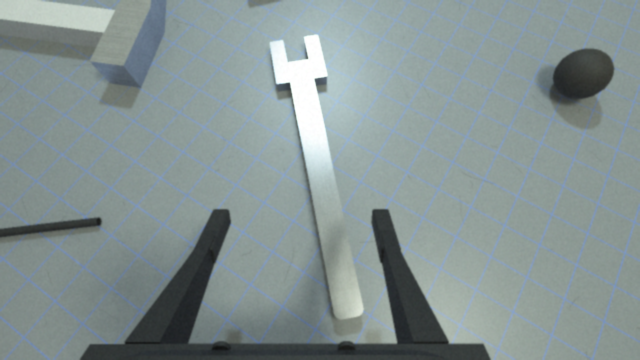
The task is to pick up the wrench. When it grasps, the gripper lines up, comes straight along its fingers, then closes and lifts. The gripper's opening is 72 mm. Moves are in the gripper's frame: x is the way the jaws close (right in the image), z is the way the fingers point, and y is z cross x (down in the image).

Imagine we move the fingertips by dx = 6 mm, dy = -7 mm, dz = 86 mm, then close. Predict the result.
It's held firmly, and lifts cleanly.

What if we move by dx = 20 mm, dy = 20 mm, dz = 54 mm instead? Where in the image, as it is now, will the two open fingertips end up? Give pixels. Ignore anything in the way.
(281, 194) and (388, 194)

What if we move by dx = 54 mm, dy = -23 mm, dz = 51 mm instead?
(334, 136) and (452, 136)

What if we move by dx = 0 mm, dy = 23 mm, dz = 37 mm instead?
(248, 213) and (361, 212)
